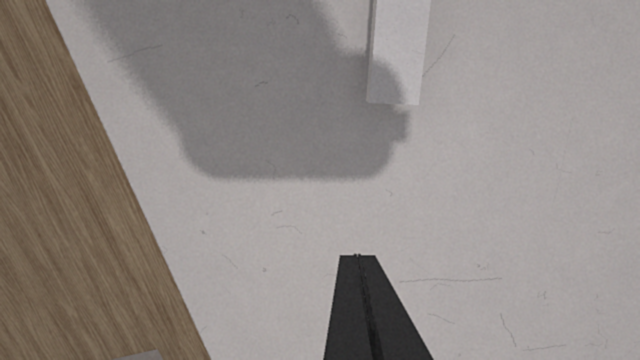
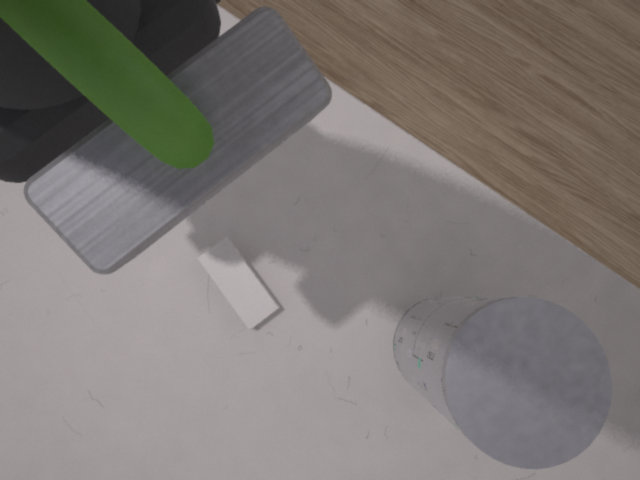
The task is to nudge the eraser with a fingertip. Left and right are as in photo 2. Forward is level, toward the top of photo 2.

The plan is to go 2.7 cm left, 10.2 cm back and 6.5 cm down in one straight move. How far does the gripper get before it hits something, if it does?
All the way
